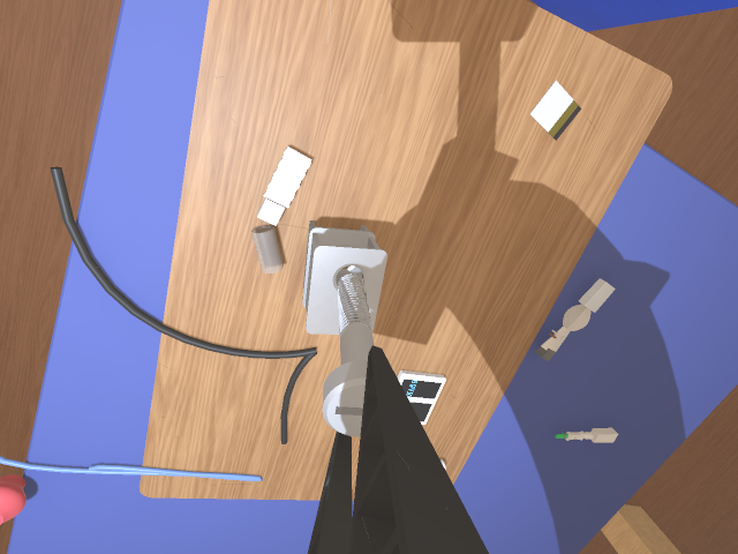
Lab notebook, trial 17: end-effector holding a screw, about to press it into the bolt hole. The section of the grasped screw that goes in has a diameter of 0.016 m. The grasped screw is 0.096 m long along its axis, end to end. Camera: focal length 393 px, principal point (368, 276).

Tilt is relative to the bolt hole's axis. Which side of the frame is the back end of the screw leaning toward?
Left

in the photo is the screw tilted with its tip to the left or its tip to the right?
right

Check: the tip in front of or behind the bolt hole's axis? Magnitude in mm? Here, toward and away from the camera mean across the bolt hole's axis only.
in front, 3.6 mm

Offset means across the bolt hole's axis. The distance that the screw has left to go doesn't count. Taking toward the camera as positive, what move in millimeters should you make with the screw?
-3.6 mm
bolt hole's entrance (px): (350, 279)
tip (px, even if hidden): (351, 284)
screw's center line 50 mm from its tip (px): (356, 336)
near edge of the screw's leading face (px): (347, 274)
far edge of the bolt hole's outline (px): (354, 291)
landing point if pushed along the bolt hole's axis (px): (347, 275)
